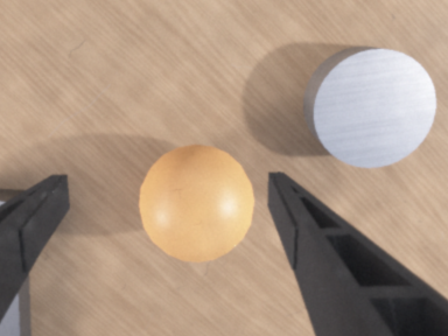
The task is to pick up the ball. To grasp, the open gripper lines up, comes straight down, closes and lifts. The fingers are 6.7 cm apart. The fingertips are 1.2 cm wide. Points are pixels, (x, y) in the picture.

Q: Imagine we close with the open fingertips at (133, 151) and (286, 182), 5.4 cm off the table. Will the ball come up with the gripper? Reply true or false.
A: false
